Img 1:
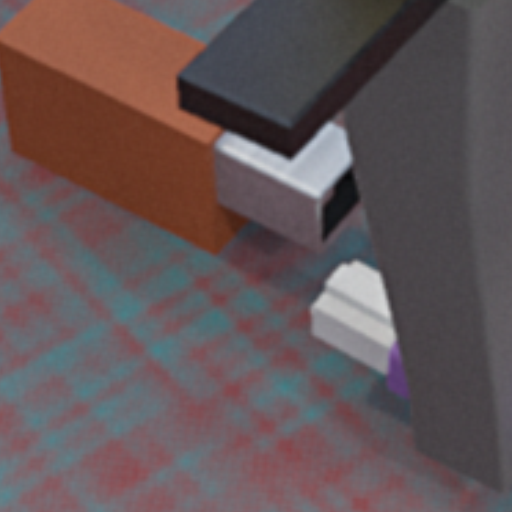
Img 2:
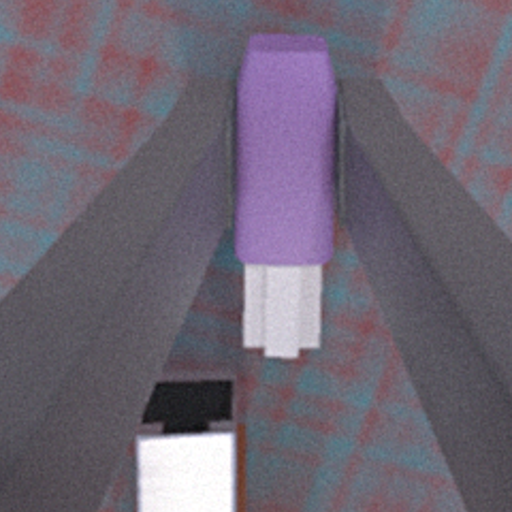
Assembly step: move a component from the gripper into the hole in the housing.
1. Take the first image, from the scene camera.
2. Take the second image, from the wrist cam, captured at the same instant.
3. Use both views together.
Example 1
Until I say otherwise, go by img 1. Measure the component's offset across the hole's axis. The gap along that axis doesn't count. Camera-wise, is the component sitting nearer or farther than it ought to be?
nearer

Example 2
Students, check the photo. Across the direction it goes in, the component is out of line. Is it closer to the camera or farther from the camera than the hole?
Closer

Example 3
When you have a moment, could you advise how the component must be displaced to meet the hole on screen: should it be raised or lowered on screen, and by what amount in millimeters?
Raised, 14.6 mm
